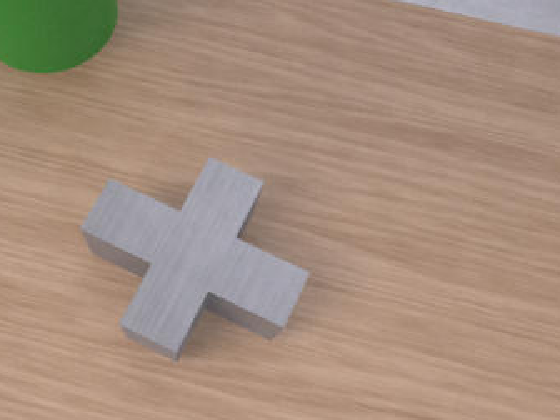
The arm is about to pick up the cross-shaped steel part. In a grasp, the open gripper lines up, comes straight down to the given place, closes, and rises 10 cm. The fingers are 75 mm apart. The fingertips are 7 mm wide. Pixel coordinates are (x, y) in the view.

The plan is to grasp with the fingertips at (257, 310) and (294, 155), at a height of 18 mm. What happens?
A finger hits the cross-shaped steel part on the way in.
